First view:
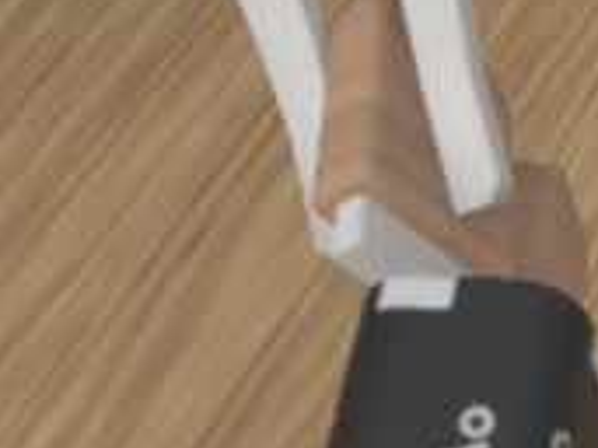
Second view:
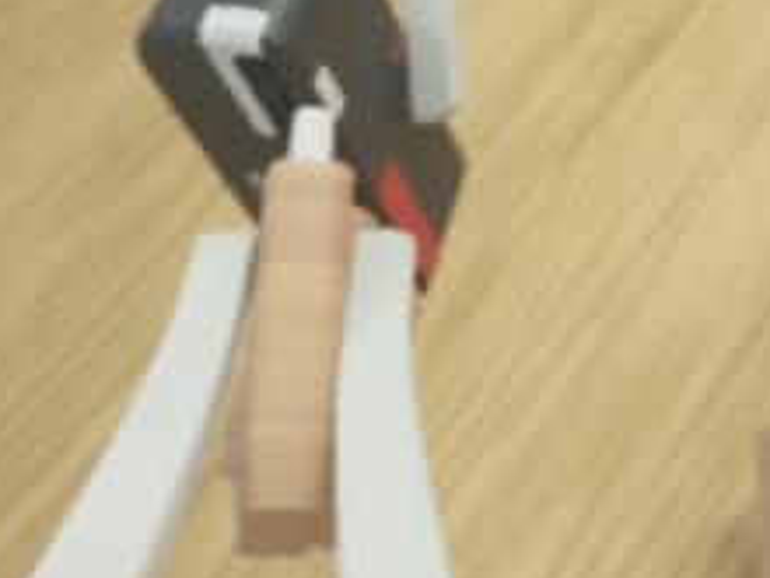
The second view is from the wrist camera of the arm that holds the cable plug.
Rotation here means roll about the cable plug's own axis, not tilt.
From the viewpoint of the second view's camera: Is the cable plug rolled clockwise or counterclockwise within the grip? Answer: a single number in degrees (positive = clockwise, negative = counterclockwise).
11
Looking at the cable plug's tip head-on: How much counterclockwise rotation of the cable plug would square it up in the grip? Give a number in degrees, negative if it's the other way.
-11
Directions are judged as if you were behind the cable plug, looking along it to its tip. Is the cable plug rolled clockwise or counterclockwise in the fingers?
Clockwise
